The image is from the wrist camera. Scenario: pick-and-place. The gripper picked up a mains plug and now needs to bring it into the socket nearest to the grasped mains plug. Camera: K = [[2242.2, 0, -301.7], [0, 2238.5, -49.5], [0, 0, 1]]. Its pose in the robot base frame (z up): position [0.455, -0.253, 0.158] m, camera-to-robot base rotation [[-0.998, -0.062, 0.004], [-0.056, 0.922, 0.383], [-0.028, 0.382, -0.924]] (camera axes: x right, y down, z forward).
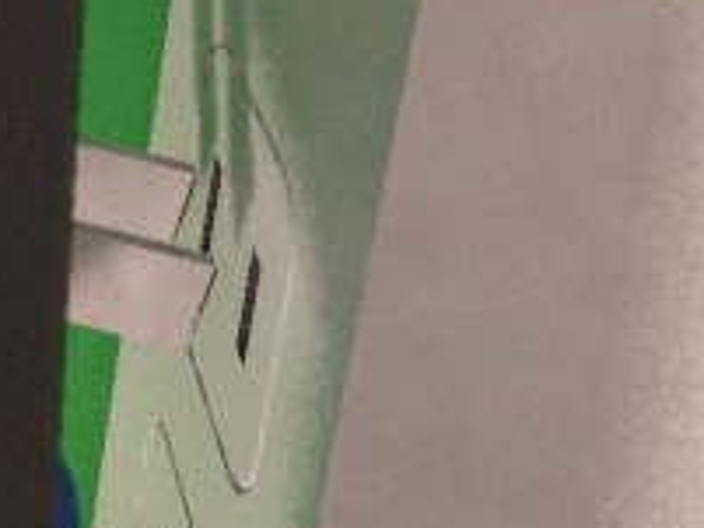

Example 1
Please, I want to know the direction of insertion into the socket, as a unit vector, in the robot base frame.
[-1.00, 0.00, 0.00]
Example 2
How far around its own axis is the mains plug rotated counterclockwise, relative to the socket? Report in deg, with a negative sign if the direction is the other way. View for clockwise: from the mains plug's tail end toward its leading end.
1
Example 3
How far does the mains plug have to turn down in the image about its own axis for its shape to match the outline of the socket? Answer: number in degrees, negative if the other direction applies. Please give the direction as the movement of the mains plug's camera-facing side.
1
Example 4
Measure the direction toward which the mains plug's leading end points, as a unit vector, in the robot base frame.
[-0.98, 0.17, 0.08]
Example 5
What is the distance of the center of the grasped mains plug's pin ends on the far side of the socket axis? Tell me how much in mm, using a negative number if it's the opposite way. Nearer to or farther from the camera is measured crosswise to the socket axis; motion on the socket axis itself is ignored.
-0.2
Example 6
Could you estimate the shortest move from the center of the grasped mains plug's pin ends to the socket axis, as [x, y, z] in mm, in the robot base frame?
[0.0, 0.0, -0.2]
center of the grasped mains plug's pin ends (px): (193, 255)
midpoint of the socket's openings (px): (229, 256)
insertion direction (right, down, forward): [1.00, 0.06, 0.00]
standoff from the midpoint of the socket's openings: 2.4 mm
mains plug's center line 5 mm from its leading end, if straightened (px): (117, 250)
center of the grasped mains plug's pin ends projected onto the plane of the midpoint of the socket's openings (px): (229, 258)
